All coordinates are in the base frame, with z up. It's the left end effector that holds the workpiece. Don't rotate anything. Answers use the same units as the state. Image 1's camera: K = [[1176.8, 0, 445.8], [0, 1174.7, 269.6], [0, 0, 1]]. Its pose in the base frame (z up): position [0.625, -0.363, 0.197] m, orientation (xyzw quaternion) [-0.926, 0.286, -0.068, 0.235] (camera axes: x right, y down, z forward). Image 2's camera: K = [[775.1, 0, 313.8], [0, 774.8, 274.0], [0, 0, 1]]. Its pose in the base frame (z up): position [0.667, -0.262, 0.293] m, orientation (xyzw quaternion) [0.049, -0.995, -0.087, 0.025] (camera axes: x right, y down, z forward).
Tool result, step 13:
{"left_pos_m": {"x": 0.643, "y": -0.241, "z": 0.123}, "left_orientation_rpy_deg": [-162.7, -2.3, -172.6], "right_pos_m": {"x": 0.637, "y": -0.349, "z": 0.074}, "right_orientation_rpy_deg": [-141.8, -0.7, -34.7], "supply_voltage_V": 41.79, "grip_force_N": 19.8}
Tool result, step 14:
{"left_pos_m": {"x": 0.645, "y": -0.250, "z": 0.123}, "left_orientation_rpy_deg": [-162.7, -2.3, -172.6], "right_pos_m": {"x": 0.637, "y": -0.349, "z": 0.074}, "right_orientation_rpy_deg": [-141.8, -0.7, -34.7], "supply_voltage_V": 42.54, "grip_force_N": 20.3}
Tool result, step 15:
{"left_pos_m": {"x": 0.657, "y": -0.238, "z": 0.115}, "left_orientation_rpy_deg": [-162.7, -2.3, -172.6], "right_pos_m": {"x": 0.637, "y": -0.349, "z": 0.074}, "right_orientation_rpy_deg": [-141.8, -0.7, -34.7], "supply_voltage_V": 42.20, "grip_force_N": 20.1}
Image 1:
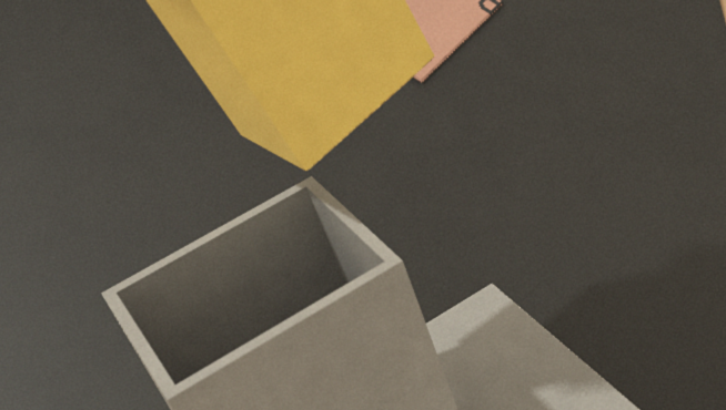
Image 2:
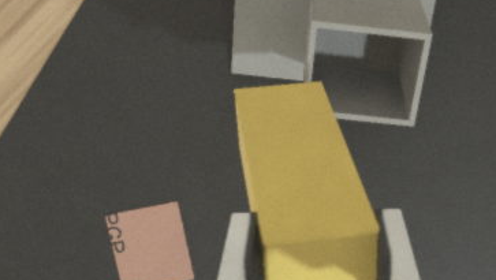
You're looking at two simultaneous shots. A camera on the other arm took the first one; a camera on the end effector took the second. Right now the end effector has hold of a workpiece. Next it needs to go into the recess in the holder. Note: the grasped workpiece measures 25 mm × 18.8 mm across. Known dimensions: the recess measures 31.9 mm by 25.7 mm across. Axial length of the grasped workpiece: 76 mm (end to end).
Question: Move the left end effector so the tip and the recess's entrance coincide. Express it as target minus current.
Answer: {"x": -0.025, "y": -0.014, "z": -0.007}
